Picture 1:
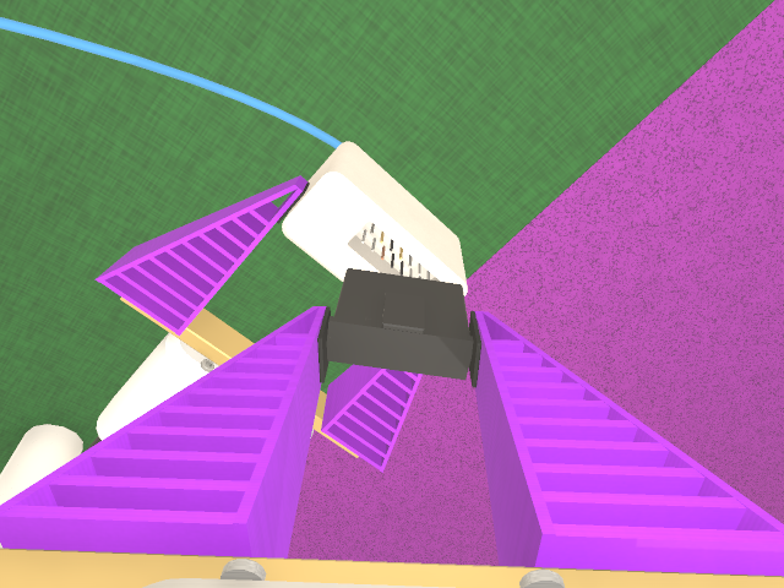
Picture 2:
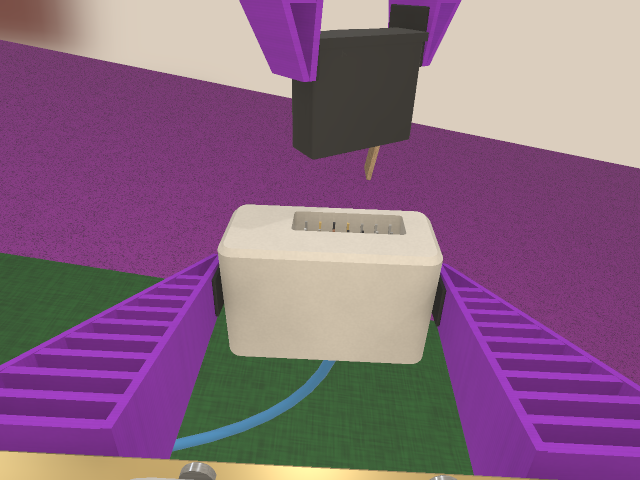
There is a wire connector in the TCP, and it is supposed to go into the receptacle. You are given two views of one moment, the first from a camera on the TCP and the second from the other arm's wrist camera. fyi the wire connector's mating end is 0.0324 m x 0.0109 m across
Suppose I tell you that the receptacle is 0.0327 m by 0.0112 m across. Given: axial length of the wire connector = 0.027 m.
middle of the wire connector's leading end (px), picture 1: (402, 292)
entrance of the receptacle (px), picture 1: (396, 264)
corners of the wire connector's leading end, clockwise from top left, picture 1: (346, 267), (463, 284), (455, 317), (342, 300)
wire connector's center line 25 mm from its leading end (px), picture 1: (399, 345)
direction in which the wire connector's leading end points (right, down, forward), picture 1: [0.04, -0.48, 0.87]
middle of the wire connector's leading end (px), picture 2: (352, 143)
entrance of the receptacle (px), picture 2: (348, 222)
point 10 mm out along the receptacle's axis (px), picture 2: (350, 191)
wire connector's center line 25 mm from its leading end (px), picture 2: (359, 43)
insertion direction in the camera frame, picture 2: [-0.03, 0.85, 0.53]
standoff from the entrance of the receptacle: 23 mm
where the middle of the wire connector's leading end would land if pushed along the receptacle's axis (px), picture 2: (348, 216)
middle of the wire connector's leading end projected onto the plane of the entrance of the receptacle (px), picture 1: (404, 256)
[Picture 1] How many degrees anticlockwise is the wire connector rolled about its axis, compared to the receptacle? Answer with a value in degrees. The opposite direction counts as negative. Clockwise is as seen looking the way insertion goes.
+35
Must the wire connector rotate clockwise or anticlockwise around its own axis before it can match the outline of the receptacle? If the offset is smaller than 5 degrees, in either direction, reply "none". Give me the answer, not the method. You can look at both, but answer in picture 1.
clockwise
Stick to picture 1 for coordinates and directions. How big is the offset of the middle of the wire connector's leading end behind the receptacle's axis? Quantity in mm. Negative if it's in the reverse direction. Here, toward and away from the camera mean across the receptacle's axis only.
-3
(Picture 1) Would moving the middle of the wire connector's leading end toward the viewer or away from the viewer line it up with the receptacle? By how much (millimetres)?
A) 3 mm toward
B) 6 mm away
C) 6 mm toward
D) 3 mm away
D
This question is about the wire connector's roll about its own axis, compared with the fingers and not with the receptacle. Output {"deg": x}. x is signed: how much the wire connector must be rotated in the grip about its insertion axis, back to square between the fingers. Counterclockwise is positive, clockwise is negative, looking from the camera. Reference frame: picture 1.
{"deg": 7}
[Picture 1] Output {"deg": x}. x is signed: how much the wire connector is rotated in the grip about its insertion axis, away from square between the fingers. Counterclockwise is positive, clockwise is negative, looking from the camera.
{"deg": -7}
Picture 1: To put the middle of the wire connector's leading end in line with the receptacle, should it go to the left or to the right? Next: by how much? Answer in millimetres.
left, 2 mm
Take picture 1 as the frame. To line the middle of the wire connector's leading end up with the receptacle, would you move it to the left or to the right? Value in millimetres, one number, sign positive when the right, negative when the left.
-2
